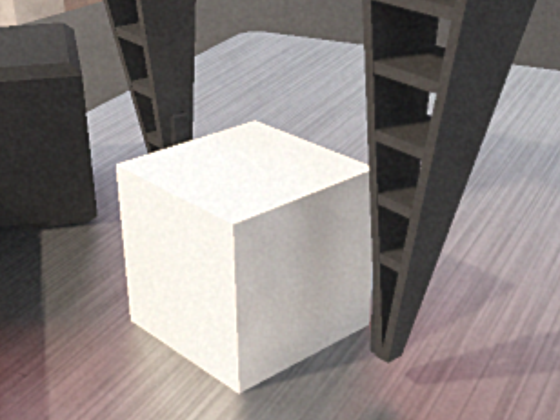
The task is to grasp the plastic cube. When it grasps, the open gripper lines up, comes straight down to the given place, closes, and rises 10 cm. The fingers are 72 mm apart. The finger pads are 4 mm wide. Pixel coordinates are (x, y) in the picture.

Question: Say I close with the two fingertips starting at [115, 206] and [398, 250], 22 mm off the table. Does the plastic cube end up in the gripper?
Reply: Yes.
